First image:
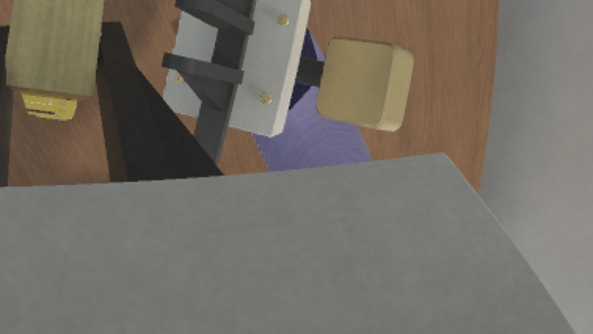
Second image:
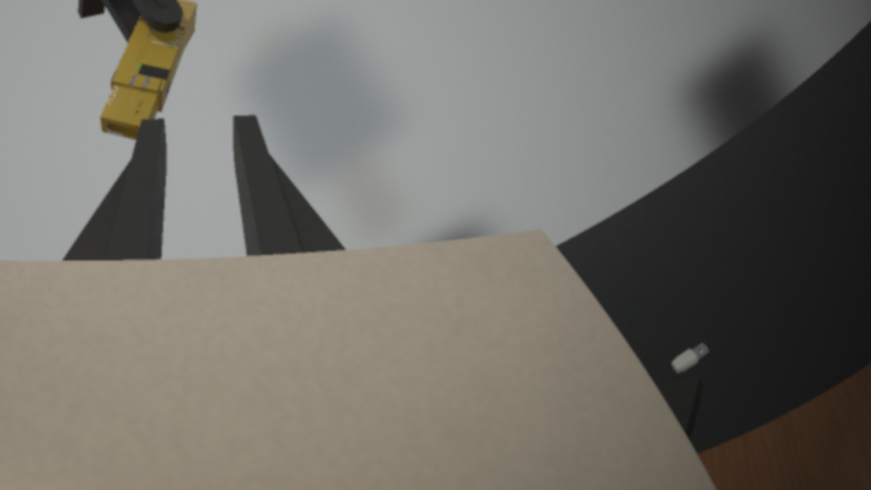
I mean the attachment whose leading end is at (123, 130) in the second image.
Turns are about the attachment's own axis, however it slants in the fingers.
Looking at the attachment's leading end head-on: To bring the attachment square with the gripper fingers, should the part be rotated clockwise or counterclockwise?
clockwise

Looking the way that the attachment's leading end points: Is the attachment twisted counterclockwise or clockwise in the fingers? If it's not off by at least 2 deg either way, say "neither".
clockwise

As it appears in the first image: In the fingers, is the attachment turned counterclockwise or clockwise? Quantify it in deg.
10 deg clockwise
